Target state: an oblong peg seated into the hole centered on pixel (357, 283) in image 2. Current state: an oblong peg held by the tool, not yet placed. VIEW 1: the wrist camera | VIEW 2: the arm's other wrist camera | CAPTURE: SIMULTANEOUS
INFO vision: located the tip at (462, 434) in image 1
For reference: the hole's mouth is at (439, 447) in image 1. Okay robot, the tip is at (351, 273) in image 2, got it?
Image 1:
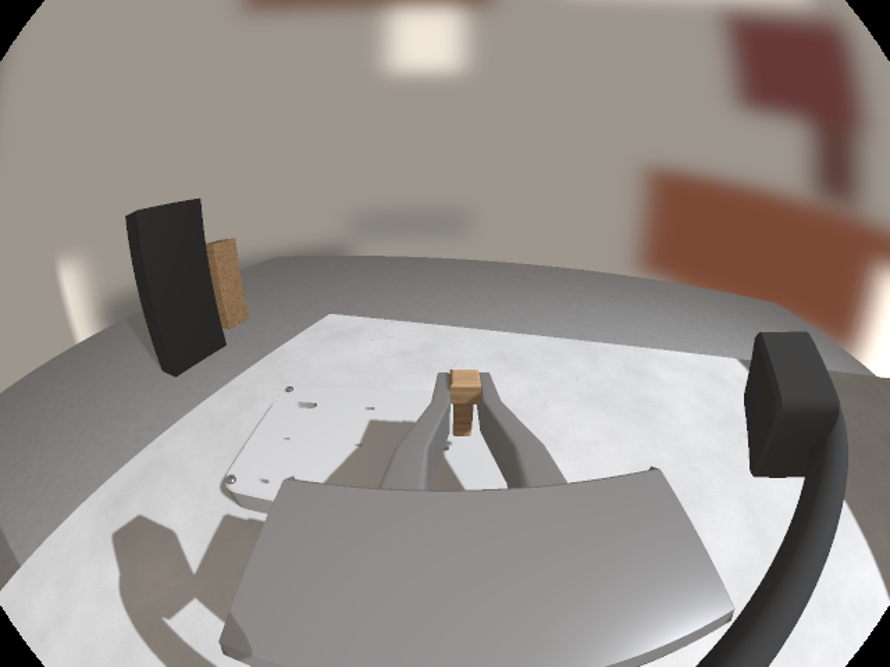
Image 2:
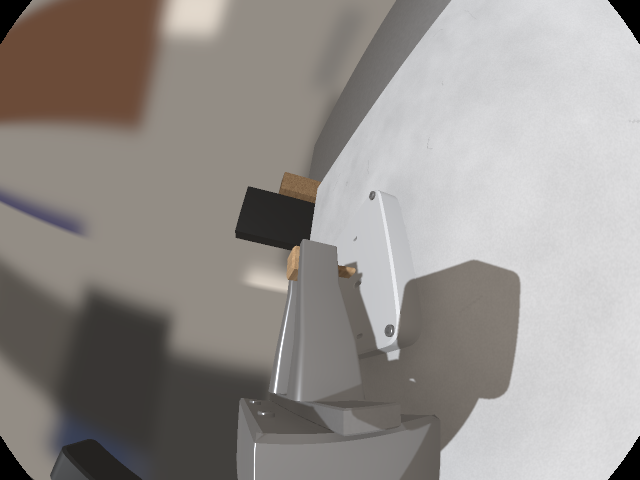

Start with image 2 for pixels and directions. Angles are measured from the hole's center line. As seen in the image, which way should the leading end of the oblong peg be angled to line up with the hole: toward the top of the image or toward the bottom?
bottom
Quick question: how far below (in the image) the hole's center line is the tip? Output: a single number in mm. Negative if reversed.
-4.6
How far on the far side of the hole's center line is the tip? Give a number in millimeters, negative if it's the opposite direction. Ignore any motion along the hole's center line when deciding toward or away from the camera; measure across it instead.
-8.9
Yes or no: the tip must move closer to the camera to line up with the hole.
No
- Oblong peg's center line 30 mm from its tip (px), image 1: (465, 378)
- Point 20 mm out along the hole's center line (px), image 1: (438, 413)
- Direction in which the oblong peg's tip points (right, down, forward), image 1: [-0.01, 0.90, 0.44]
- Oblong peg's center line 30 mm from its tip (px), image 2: (291, 263)
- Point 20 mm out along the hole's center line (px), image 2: (322, 277)
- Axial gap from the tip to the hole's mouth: 8.4 mm
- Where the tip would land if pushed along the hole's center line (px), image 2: (366, 276)
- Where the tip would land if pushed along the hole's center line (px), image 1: (461, 448)
